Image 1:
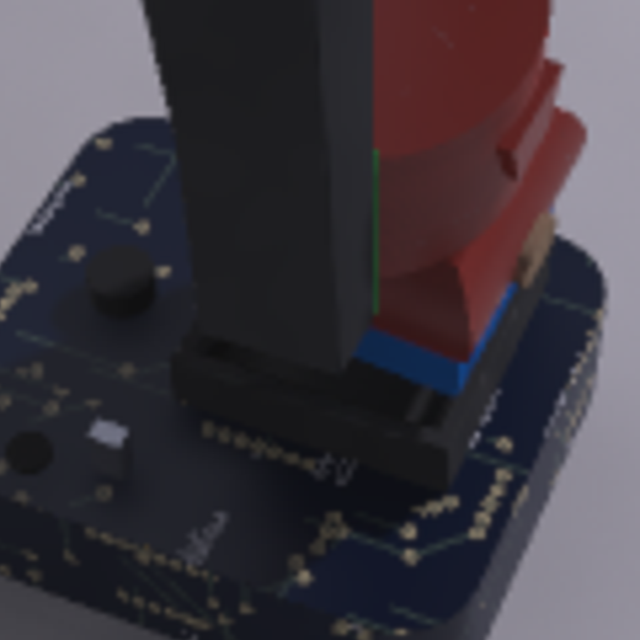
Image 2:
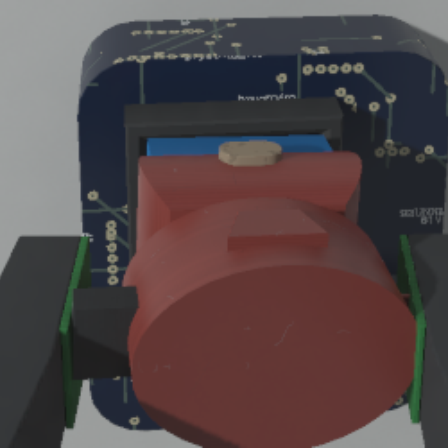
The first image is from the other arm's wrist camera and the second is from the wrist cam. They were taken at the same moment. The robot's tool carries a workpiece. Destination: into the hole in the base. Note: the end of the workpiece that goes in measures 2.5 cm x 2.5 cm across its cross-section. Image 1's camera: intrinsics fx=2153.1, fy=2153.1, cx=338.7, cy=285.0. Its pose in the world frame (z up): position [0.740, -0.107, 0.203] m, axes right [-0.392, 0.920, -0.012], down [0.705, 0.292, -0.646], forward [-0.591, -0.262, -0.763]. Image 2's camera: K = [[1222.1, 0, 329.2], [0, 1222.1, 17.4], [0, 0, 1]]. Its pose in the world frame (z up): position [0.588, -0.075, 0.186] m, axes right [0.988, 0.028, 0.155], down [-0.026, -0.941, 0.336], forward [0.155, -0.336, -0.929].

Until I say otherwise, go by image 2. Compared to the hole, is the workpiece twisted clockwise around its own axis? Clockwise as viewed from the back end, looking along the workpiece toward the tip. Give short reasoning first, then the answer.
Across its tip, its midline runs from (148, 216) to (311, 211)
Matched to the hole, that would run from (148, 220) to (311, 207)
So it's rolled about 3° clockwise
=> Yes
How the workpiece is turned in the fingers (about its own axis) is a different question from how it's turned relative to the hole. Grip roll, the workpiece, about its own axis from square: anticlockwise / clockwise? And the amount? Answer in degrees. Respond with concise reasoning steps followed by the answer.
Across its tip, its midline runs from (148, 216) to (311, 211)
Square in the fingers, that would run from (148, 219) to (311, 207)
So it's rolled about 3° clockwise
=> Clockwise, 3°
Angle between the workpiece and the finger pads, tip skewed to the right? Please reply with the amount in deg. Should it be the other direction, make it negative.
-9
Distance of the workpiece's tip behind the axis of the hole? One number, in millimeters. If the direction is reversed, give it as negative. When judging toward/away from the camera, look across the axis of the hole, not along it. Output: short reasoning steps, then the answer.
Image 2: tip at (231, 213), hole at (235, 217)
Image 1: tip at (397, 271), hole at (364, 296)
Let g be the gap along the axis, d the offset away from image 2's camera, and s the offset to the right in image 2
s ≈ -0.5 mm
In image 2 it looks -0.7 mm out along the axis: 0.49 g + 0.87 d = -0.7
In image 1 it looks 3.4 mm across the axis (right is positive): -0.97 d - 0.25 s = 3.4
Solving: g = 4.6 mm, d = -3.4 mm
=> -3.4
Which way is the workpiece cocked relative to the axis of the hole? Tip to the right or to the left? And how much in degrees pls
Left, 4°
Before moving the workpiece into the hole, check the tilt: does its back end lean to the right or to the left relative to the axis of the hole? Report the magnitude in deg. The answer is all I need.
Right, 4°
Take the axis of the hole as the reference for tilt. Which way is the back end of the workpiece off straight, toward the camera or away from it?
Toward the camera, by 2°.
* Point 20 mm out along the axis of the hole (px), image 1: (364, 169)
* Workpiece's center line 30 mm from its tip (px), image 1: (405, 84)
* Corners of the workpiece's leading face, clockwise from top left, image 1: (345, 155), (543, 230), (453, 396), (246, 312)
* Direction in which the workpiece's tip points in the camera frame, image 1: [-0.01, 0.59, 0.81]
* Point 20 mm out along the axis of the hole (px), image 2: (247, 290)
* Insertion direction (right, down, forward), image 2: [-0.15, -0.34, 0.93]
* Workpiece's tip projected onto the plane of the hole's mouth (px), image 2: (229, 198)
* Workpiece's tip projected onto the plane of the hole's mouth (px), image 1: (396, 299)
